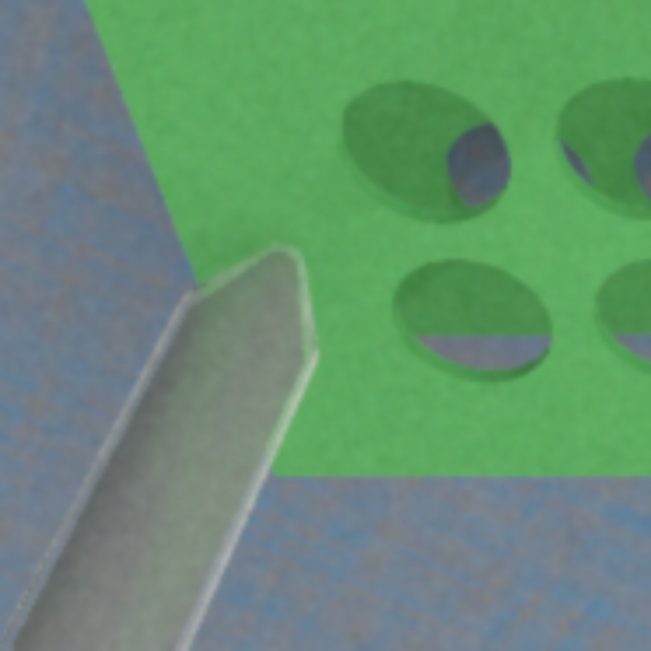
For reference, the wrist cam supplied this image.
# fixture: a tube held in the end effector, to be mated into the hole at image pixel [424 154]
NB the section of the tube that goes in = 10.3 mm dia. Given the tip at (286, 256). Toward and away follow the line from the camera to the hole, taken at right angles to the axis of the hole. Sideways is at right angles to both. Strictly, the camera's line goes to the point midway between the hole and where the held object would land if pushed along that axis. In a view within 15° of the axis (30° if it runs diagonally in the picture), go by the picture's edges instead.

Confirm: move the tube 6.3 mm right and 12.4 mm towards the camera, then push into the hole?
Yes. It's already straight, so go ahead.
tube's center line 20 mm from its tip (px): (197, 438)
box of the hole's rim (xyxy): [337, 81, 510, 222]
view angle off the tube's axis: 44°
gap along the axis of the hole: 2.5 mm
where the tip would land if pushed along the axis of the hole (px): (295, 235)
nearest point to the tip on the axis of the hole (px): (416, 174)
